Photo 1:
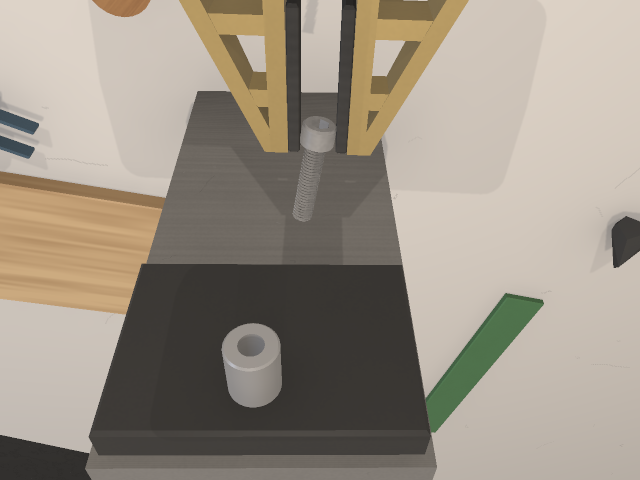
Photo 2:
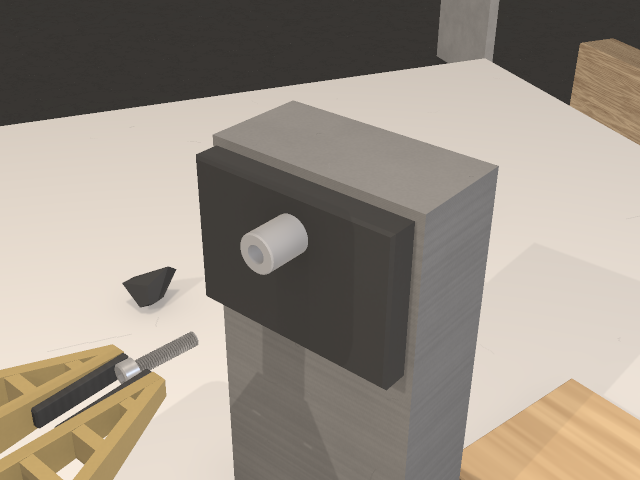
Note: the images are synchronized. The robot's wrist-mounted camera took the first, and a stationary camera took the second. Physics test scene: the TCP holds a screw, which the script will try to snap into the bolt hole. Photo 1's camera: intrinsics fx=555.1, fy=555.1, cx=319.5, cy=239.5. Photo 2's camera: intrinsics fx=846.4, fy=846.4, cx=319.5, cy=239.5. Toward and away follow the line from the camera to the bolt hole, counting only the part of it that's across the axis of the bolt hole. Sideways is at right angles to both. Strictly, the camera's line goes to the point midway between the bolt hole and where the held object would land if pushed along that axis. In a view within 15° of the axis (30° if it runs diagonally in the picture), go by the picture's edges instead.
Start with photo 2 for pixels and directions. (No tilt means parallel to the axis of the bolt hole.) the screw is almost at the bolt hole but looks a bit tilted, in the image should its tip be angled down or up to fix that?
its tip should be angled up.

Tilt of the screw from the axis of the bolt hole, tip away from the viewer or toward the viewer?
toward

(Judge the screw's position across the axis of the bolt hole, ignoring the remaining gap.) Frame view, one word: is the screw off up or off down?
down

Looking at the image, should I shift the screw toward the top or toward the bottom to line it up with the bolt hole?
Shift it toward the top of the image.
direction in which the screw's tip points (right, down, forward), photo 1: [-0.17, 0.74, 0.65]

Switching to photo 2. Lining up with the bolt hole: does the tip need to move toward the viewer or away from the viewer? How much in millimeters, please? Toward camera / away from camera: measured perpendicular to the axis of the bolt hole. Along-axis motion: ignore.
toward, 21.8 mm
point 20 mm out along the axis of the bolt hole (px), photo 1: (243, 271)
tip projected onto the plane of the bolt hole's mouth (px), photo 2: (232, 314)
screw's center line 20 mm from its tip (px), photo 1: (319, 128)
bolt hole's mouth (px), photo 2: (255, 254)
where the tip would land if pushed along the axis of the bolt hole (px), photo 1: (302, 261)
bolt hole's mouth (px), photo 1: (251, 345)
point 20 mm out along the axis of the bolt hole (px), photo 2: (194, 290)
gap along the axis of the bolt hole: 13.2 mm
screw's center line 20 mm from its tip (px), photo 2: (124, 374)
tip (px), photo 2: (194, 338)
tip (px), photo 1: (302, 215)

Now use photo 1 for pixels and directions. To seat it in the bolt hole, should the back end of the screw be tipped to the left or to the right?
left

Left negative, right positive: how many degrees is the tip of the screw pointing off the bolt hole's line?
-9°
